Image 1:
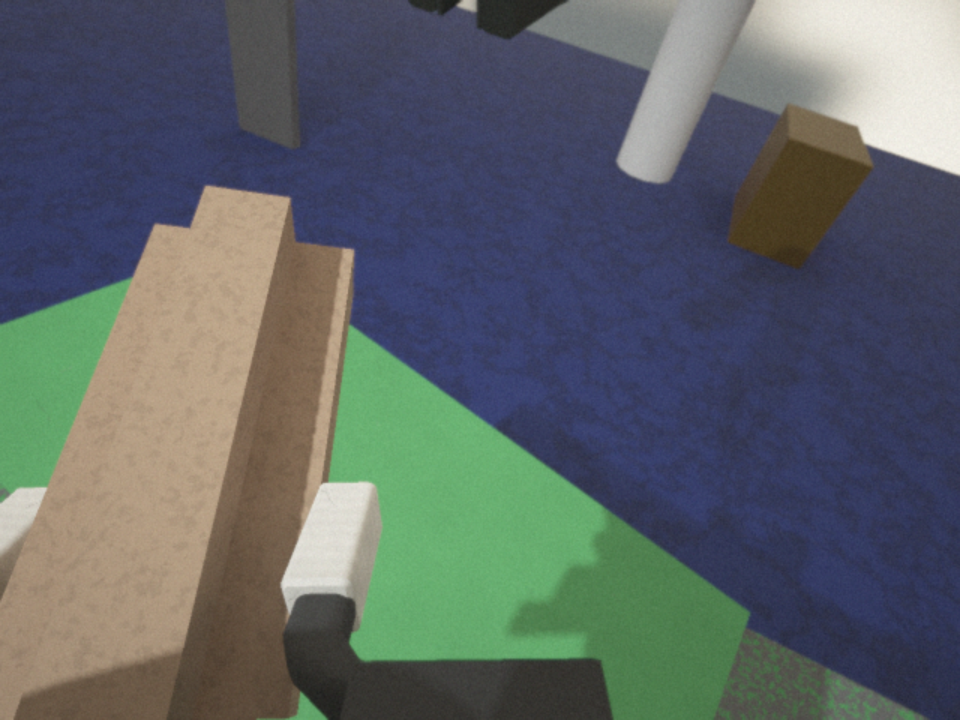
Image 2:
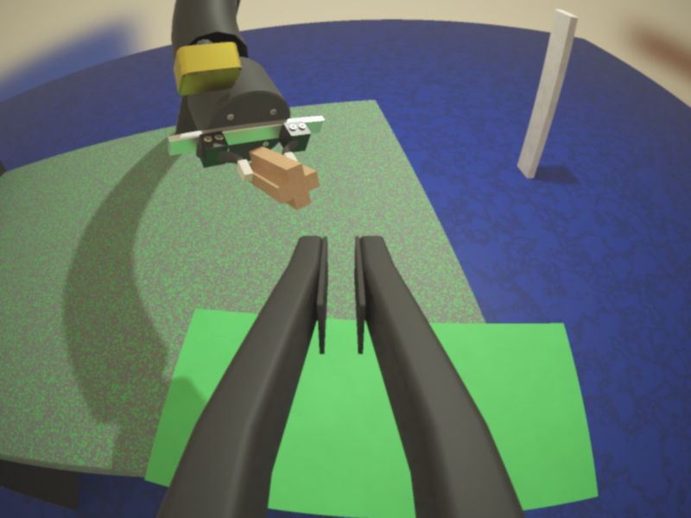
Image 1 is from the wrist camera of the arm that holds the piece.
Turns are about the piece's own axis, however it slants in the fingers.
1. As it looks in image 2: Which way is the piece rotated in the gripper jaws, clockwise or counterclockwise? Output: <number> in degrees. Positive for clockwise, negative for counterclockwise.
-13.0

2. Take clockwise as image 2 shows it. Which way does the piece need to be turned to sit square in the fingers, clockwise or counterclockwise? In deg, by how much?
Clockwise, 13.0 deg

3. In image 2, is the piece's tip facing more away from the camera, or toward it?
Toward

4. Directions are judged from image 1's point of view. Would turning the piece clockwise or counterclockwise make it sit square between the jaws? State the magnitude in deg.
Counterclockwise, 13.0 deg

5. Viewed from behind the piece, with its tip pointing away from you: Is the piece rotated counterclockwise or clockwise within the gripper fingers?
Clockwise
